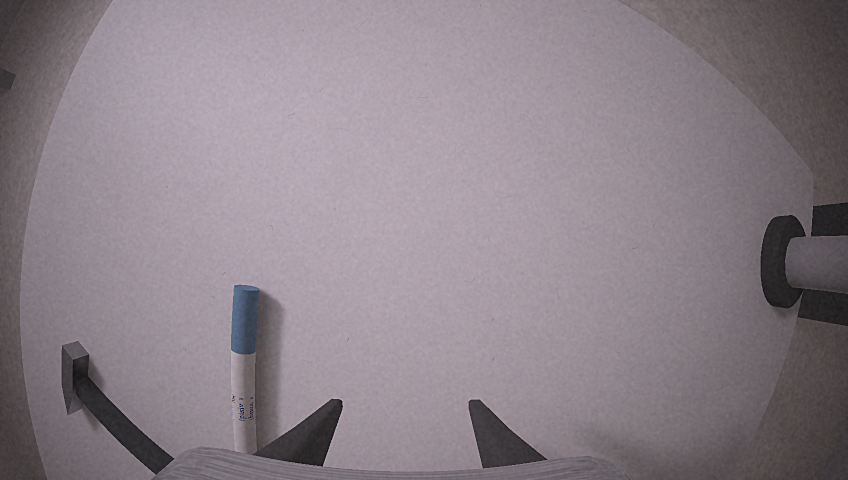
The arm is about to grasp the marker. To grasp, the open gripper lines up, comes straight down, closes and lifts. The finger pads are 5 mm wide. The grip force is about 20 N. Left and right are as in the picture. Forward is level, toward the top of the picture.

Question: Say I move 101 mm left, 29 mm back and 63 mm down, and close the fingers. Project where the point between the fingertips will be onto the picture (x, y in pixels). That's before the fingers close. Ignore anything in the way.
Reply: (254, 388)

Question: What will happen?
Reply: It's held firmly, and lifts cleanly.

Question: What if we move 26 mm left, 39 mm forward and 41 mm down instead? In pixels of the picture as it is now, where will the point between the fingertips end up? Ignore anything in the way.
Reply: (355, 294)

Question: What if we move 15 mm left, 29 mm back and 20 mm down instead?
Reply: (376, 436)
